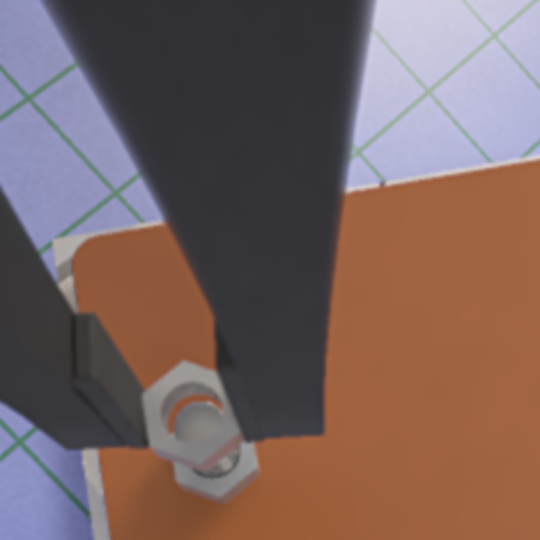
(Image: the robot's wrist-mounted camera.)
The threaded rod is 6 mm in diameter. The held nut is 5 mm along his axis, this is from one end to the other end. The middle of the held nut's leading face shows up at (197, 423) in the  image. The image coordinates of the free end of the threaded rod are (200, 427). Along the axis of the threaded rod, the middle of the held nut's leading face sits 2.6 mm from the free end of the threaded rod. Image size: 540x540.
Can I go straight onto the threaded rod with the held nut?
Yes. It's lined up and straight, so guide it straight on.
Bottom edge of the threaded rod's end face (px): (200, 453)
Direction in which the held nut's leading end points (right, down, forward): [0.04, 0.16, 0.99]
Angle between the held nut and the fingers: 0°
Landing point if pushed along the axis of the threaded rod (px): (200, 428)
